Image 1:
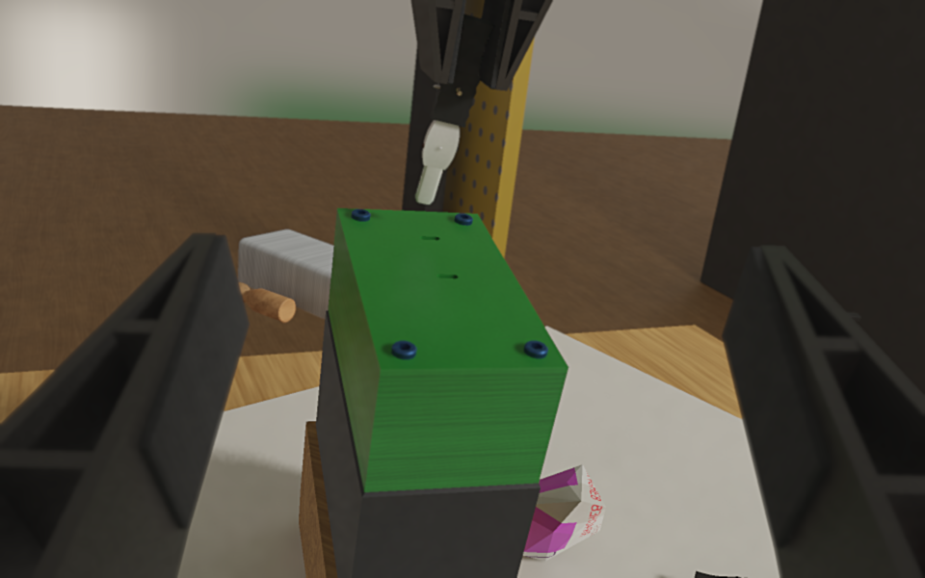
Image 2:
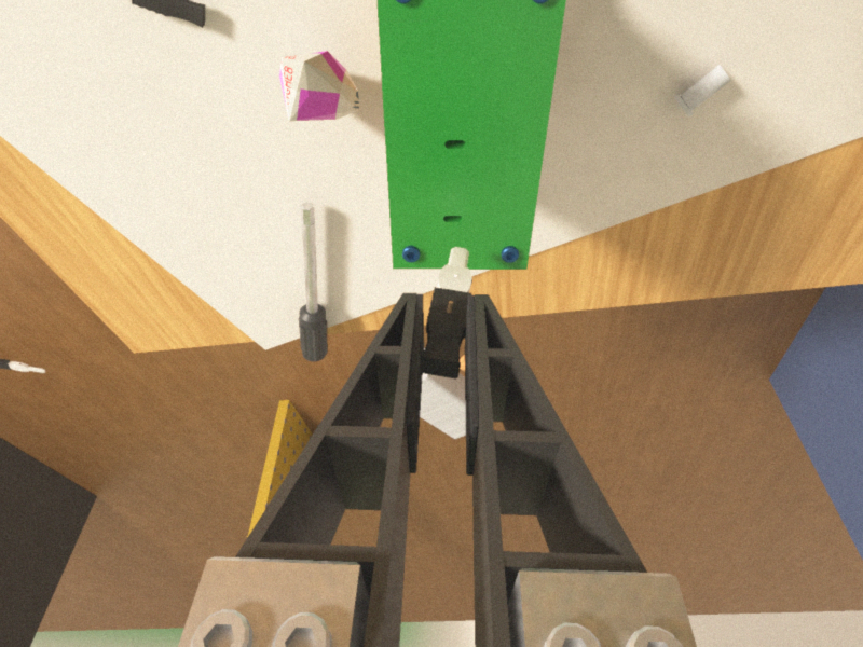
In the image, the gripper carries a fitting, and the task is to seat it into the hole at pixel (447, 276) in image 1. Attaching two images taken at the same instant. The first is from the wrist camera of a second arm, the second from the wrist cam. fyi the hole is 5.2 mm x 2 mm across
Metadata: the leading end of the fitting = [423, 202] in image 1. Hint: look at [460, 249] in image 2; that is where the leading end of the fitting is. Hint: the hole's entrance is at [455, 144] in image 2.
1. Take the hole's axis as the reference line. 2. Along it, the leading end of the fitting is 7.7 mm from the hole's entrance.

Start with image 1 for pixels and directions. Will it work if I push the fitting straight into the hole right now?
No. Tilt the fitting's rear end 8° left, pivoting on its leading end. Twist it 6° counterclockwise, as seen from its rear end. Shift the fitting 8.7 mm right and 23.5 mm toward the camera. Then push it straight in.
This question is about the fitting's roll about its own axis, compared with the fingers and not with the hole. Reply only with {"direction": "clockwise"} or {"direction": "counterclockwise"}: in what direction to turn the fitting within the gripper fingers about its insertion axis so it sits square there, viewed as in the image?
{"direction": "counterclockwise"}
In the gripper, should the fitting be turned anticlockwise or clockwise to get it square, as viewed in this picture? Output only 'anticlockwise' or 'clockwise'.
anticlockwise
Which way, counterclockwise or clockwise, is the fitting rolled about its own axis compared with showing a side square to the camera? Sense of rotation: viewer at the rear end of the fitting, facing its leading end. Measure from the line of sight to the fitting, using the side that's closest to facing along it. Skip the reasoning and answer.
Counterclockwise
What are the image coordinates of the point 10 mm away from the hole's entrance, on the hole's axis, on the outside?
[453, 238]
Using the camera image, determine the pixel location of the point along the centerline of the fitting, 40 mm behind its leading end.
[468, 51]
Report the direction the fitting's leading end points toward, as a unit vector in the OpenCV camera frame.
[-0.29, 0.82, 0.49]
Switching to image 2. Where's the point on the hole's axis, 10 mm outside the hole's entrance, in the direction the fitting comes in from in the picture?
[456, 160]
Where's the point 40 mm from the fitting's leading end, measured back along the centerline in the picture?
[443, 343]
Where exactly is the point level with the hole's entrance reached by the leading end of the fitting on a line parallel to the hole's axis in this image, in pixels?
[459, 234]
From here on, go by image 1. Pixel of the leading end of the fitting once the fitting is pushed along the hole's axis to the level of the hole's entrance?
[419, 229]
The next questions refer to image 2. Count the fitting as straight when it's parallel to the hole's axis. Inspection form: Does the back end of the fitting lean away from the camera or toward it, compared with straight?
The back end leans 5° toward the camera.
